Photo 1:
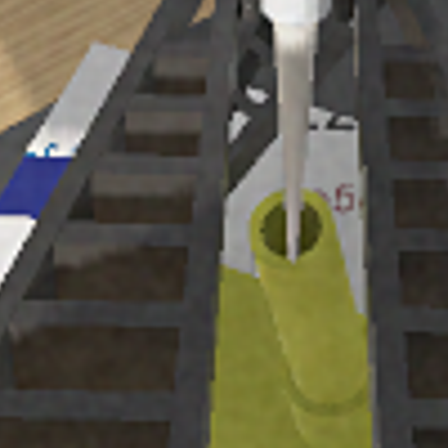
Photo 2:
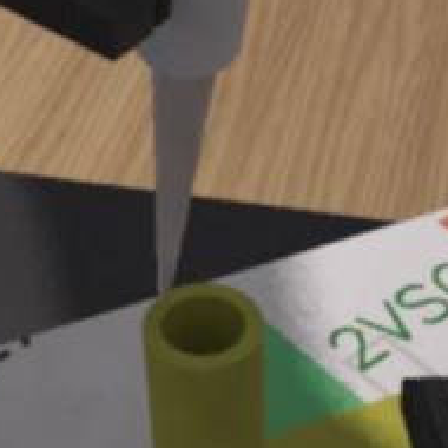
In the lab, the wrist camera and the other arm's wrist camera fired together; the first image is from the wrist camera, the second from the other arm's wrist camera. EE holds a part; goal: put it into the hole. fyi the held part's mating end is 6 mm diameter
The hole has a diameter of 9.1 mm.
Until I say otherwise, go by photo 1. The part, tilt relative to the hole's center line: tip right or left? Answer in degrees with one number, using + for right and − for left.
-12.7

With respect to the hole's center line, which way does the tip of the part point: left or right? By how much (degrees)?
left, 12.7°

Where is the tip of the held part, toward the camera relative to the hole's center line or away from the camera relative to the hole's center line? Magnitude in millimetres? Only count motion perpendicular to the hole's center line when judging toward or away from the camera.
toward, 5.2 mm

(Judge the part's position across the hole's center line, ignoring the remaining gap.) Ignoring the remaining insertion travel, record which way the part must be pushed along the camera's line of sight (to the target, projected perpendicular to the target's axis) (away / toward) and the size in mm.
Away, 5.2 mm

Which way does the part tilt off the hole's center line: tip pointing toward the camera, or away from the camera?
toward

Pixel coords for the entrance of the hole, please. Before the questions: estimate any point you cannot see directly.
(291, 228)

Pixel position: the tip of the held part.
(292, 258)

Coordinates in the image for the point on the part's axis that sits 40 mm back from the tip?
(295, 29)

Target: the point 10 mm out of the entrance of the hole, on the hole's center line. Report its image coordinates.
(280, 192)

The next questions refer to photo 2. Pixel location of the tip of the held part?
(164, 295)

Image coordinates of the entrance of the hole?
(203, 324)

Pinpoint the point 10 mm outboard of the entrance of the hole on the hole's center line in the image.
(199, 254)

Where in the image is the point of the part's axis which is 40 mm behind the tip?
(184, 65)

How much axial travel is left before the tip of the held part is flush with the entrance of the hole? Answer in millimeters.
1.3 mm

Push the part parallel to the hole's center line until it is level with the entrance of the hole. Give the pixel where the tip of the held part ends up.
(164, 303)

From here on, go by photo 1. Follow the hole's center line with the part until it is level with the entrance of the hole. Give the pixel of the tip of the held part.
(294, 262)
